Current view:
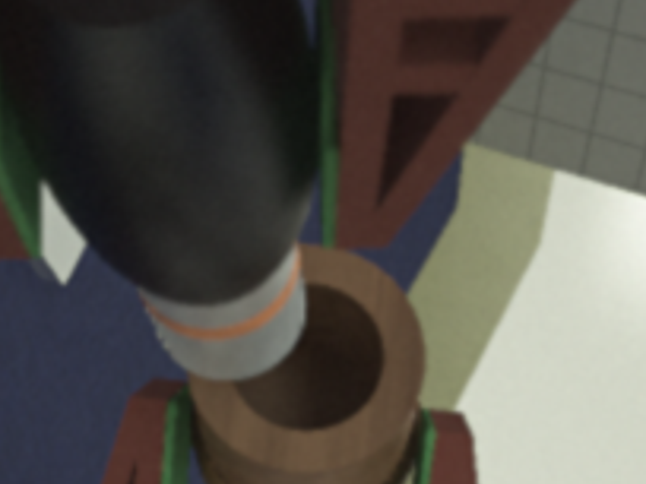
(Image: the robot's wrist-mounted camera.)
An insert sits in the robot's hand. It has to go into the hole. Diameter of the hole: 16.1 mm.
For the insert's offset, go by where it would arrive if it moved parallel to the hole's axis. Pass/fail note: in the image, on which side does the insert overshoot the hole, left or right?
Left

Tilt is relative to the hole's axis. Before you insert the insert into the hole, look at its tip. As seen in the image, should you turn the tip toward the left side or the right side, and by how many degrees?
The left side, 3 degrees

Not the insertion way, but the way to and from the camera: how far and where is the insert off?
5.1 mm too far from the camera
